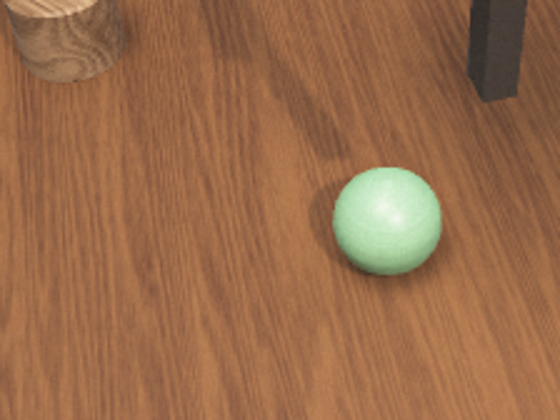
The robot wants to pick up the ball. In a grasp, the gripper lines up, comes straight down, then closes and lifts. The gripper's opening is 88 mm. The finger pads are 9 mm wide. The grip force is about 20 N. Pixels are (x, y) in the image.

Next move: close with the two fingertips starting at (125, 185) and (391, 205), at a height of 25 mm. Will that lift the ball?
No
